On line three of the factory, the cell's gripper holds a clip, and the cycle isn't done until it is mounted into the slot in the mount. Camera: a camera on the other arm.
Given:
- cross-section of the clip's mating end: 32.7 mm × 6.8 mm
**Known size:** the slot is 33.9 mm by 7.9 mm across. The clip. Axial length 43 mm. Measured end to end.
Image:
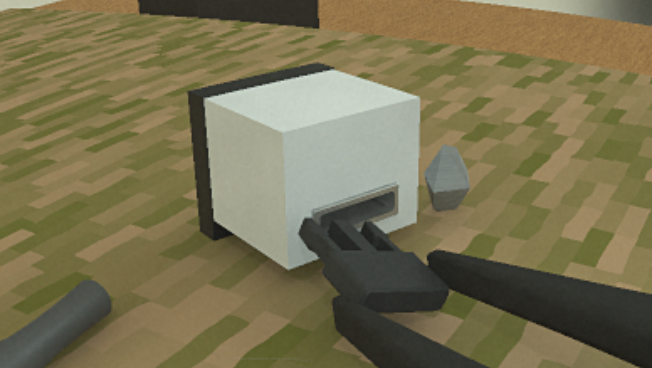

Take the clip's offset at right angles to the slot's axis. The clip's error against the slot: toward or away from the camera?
Toward
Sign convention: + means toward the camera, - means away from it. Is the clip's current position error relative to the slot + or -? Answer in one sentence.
The error is +.
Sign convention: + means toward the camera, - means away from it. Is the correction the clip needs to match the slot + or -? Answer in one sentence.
The correction is -.
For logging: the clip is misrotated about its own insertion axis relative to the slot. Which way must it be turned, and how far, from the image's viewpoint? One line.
counterclockwise 18 degrees
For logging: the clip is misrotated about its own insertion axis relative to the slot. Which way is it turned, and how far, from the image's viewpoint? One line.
clockwise 18 degrees
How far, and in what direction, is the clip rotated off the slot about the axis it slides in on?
18 degrees clockwise
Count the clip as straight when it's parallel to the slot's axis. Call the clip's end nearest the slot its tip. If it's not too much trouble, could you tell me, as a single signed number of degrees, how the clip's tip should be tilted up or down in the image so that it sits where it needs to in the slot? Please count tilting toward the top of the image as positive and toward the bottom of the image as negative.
-12°
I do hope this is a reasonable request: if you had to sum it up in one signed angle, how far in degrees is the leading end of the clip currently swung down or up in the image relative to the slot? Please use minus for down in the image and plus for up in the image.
+12°
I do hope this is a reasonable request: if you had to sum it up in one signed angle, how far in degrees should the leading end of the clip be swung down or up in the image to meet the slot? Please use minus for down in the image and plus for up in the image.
-12°
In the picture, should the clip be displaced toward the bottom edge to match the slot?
No
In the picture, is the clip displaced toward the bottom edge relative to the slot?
Yes
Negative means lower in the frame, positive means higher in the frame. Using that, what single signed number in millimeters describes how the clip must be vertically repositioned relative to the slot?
+8 mm
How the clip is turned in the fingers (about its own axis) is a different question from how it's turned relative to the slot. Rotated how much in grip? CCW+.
-21°
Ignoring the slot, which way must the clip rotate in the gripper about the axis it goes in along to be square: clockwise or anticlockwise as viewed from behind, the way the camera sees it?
anticlockwise
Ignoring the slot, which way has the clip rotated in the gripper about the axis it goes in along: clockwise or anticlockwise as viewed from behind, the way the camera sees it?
clockwise
